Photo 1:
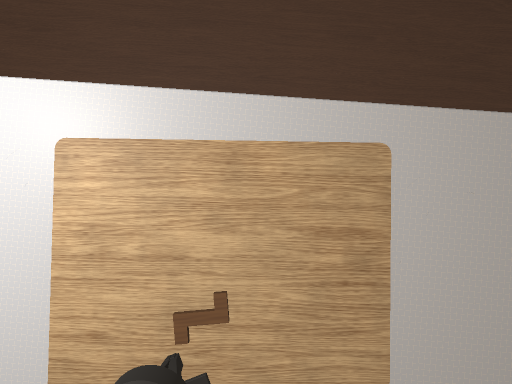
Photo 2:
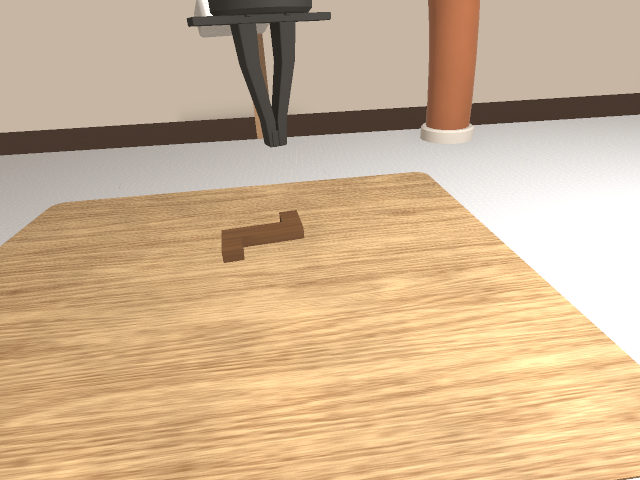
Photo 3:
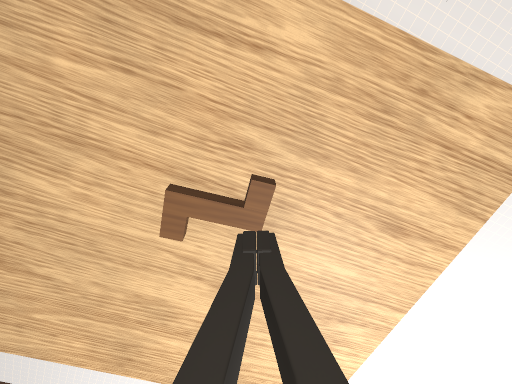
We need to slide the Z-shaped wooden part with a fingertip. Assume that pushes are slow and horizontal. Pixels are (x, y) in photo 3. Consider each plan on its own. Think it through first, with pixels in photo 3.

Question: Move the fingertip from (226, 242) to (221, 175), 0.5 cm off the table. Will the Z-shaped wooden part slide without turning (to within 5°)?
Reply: Center of mass: (216, 208)
Looking along the push, its line passes 0.6 cm right of the center of mass.
Pushing on the right turns it counterclockwise.
Answer: No

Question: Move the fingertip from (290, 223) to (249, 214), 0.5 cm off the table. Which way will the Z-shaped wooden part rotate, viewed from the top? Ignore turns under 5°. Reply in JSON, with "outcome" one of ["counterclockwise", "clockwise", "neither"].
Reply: Center of mass: (216, 208)
Looking along the push, its line passes 0.1 cm right of the center of mass.
That leaves almost no lever to turn it.
Answer: {"outcome": "neither"}

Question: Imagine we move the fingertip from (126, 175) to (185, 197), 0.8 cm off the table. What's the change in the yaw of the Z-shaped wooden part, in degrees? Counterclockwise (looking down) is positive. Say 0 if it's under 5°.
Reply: Center of mass: (216, 208)
The line of the push goes through the center of mass.
That leaves almost no lever to turn it.
Answer: 0
